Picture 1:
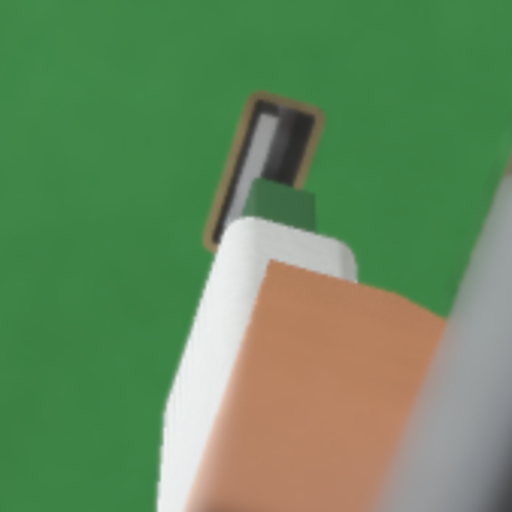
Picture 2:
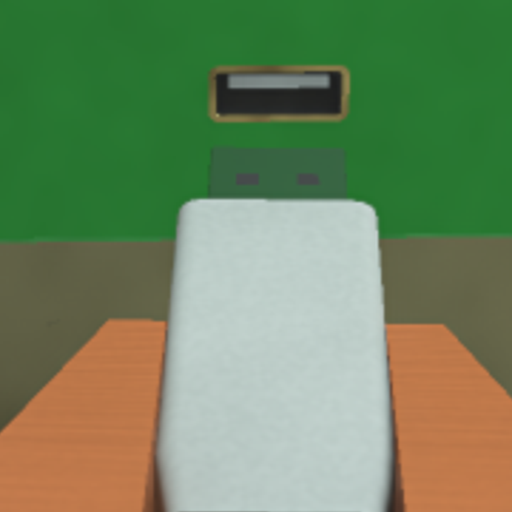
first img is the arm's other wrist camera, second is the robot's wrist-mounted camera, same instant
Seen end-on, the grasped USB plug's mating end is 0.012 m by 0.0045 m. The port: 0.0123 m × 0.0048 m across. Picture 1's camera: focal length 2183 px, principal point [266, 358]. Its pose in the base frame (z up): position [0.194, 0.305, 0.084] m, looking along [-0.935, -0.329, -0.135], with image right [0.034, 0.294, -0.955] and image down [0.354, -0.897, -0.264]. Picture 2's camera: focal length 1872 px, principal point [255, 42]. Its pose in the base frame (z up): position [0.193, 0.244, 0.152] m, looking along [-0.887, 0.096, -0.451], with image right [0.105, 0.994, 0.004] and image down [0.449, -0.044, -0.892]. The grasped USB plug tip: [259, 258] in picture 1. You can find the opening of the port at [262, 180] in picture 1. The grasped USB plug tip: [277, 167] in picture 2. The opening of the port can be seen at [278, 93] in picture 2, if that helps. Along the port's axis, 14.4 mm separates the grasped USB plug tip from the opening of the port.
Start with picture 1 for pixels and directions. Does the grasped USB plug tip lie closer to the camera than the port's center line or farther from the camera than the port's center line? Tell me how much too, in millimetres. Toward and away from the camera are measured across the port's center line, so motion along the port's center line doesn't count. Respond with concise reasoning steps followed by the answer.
Picture 1: tip at [259, 258], port at [262, 180]
Picture 2: tip at [277, 167], port at [278, 93]
Let g be the gap along the axis, d the offset away from picture 1's camera, and s the offset to the right in picture 1
s ≈ -0.4 mm
In picture 1 it looks 5.5 mm out along the axis: 0.35 g + 0.94 d = 5.5
In picture 2 it looks 6.7 mm out along the axis: 0.48 g + 0.21 d + 0.85 s = 6.7
Solving: g = 14.5 mm, d = 0.5 mm
Final answer: Farther, 0.5 mm
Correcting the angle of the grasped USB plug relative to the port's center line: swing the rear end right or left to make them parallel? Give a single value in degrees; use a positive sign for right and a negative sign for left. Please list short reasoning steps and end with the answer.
Tip at [259, 258]
10 mm back along its center line: [258, 322]
If it were straight, that would be at [260, 316]
The difference has a component of 1.8 px left
At about 15.15 px/mm, that's 1.8 / 15.15 = 0.1 mm
Its rear end leans asin(0.1 / 10) = 1° that way, so its tip points right
Final answer: 1
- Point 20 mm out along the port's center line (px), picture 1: [265, 282]
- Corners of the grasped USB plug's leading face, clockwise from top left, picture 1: [253, 174], [316, 192], [264, 339], [204, 323]
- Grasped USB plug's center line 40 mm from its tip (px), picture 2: [274, 457]
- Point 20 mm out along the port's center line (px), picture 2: [287, 202]
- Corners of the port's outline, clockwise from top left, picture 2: [215, 72], [342, 71], [341, 114], [215, 115]
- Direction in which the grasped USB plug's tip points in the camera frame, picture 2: [0.02, -0.45, 0.89]
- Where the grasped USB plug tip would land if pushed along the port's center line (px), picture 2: [272, 91]
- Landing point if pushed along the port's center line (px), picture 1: [257, 187]
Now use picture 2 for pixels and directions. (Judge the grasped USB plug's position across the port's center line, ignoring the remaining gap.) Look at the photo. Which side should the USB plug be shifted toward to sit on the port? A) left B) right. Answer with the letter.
B
